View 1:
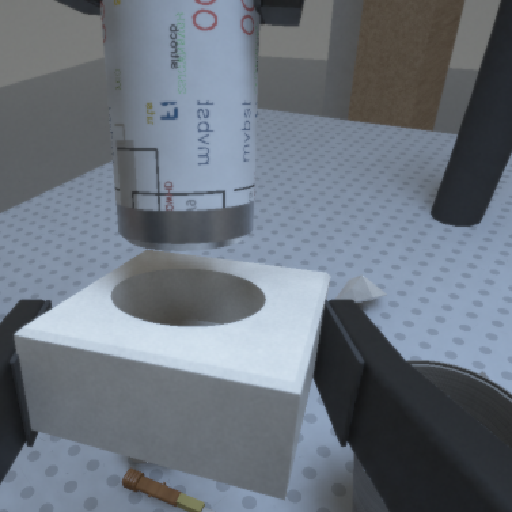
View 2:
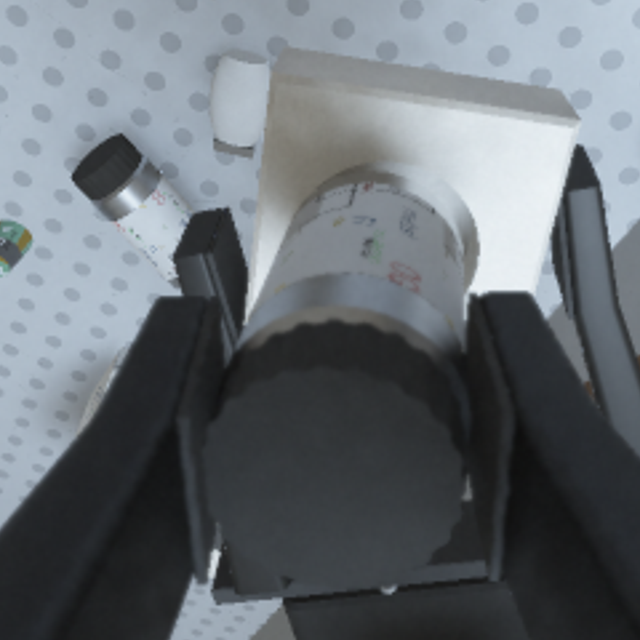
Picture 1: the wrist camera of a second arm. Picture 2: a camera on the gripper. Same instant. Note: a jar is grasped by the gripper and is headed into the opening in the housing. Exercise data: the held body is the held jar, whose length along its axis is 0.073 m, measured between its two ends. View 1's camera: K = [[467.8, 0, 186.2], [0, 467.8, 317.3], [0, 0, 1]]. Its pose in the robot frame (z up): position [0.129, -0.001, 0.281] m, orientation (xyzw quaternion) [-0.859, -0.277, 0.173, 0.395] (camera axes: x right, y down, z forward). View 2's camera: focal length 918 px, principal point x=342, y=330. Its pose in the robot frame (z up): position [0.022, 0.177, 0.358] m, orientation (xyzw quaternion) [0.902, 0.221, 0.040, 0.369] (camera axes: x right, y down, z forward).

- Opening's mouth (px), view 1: x=188, y=293
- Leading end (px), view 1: x=186, y=236
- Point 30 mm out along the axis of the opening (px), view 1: x=191, y=167
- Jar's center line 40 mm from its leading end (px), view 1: x=181, y=52
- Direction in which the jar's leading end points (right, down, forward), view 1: [0.02, 0.92, 0.38]
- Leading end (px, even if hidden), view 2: x=373, y=253
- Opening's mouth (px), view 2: x=384, y=253
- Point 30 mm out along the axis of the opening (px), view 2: x=383, y=322
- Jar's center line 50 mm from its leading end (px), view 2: x=348, y=387
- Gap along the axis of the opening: 13.0 mm
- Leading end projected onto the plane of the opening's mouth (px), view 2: x=374, y=228
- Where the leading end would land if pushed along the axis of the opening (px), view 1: x=184, y=285
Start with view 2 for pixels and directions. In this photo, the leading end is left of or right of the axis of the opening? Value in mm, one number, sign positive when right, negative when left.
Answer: -2.1
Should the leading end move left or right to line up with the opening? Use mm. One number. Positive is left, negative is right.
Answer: -2.1
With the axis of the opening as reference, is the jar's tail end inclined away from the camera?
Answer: No
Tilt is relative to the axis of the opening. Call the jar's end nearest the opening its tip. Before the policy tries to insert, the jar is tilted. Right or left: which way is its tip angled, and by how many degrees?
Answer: Right, 3 degrees
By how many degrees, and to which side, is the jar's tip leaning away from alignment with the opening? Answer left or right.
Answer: 3 degrees, right
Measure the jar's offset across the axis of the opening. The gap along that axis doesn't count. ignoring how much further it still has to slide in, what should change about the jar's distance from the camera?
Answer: make it farther
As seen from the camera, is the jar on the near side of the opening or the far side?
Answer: near
